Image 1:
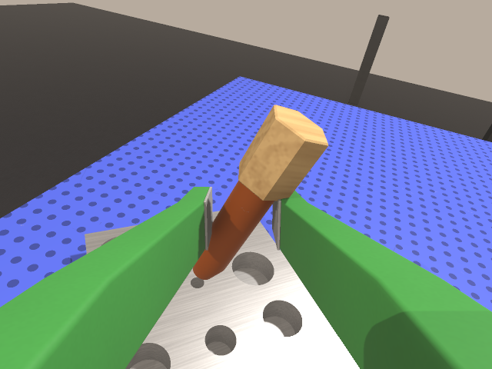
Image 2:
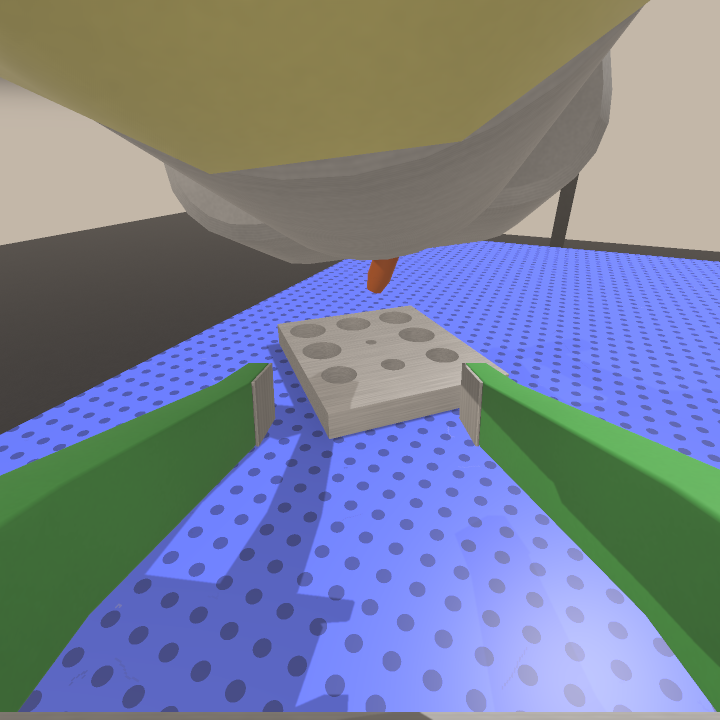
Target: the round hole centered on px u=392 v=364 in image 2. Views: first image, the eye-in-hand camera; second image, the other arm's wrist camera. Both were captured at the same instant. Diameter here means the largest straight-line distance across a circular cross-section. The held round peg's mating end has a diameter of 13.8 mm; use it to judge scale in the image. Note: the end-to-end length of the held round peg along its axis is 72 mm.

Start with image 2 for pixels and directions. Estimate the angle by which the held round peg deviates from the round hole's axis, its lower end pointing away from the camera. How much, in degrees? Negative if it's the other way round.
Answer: 2
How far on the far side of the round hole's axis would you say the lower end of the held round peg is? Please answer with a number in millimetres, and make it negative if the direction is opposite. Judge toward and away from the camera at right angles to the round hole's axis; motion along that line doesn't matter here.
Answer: 0
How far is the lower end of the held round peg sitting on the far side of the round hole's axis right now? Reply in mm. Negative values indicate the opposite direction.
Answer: 0
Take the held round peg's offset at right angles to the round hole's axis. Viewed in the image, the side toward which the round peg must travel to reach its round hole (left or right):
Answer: Right
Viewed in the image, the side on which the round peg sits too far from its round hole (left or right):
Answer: Left
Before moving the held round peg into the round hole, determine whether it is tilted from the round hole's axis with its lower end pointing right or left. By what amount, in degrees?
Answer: 19 degrees left
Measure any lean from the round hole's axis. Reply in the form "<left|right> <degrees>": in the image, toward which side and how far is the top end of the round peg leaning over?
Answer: right 19
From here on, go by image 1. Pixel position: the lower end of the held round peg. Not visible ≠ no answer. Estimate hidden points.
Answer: [202, 270]
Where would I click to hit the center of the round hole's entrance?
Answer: [220, 339]
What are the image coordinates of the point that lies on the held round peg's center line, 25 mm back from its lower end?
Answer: [229, 230]
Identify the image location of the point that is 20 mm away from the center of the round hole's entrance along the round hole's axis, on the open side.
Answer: [225, 315]
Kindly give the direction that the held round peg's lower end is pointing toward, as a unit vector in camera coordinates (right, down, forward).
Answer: [-0.46, 0.72, 0.53]
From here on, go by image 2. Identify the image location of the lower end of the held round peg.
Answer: [374, 290]
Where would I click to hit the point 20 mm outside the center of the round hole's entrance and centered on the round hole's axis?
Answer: [394, 335]
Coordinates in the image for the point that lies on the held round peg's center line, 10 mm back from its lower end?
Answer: [379, 274]
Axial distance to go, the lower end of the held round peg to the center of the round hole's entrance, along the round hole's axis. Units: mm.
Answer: 49 mm
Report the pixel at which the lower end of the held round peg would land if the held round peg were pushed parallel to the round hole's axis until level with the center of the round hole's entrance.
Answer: [373, 363]
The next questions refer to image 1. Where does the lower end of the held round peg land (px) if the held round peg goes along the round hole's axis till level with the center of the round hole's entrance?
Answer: [195, 336]
